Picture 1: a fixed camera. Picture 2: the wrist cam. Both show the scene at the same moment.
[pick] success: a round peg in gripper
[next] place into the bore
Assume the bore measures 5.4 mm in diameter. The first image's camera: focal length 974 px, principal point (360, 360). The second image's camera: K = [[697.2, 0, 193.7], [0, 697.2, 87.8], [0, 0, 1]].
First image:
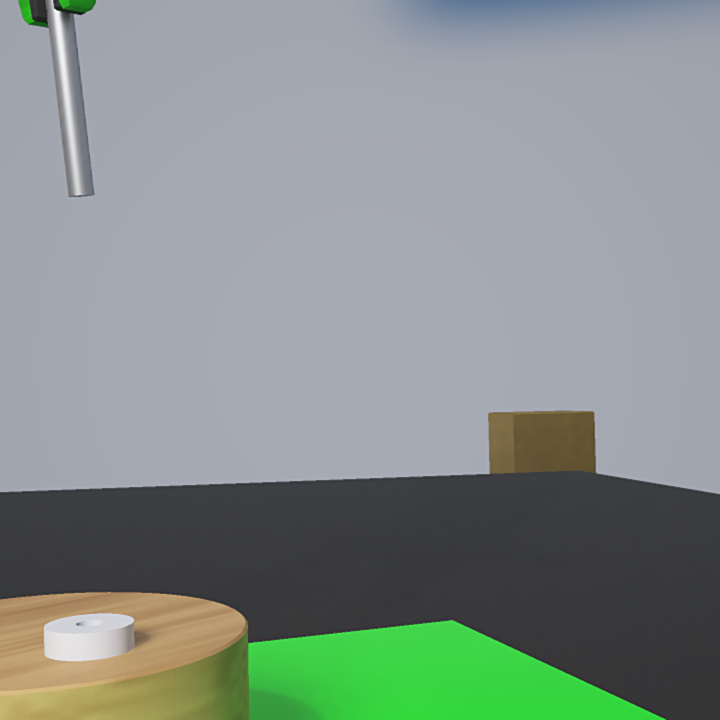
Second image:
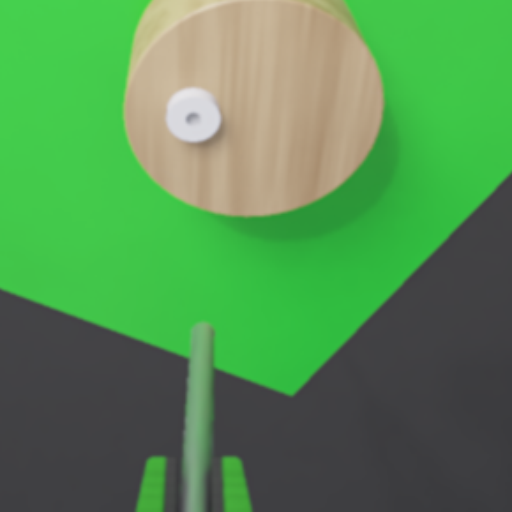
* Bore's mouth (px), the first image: (89, 623)
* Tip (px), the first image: (81, 195)
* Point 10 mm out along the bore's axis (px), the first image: (89, 572)
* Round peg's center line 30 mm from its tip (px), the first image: (63, 44)
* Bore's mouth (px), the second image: (193, 119)
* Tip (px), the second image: (203, 331)
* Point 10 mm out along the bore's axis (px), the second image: (193, 136)
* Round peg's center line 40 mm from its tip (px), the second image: (196, 496)
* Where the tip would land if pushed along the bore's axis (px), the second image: (198, 119)
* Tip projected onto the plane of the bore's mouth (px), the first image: (85, 622)
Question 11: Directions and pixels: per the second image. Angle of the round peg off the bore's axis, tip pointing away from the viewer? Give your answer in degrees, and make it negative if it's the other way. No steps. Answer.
9
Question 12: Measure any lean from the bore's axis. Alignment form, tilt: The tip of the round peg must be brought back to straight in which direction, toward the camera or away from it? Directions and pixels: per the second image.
The tip must be brought back 9° toward the camera.
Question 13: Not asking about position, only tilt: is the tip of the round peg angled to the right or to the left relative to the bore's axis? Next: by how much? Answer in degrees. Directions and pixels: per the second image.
Right, 3°
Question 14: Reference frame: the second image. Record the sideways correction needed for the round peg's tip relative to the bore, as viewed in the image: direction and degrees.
Left, 3°
